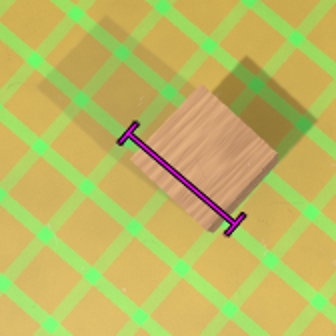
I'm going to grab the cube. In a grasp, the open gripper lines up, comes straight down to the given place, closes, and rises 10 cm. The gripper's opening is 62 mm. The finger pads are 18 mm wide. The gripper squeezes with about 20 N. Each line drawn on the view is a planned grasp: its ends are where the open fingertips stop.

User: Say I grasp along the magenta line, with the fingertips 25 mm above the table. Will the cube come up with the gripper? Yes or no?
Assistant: Yes
